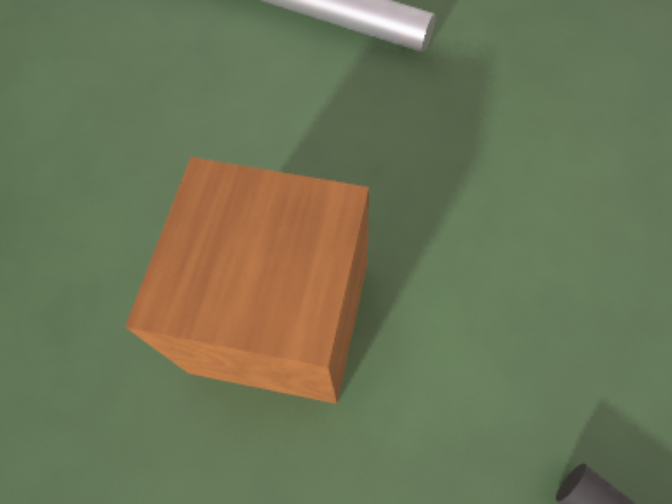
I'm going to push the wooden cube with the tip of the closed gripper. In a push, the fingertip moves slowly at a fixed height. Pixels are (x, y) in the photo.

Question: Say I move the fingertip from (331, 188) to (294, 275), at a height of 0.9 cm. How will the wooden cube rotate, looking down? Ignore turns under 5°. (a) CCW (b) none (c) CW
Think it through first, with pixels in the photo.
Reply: In the photo, it goes mostly down.
The center of mass is at (269, 289). Projected to the push's height, it's at (278, 309).
The push's line passes through the center of mass.
Pushing down, through the center of mass, slides it with almost no turn.
Answer: b
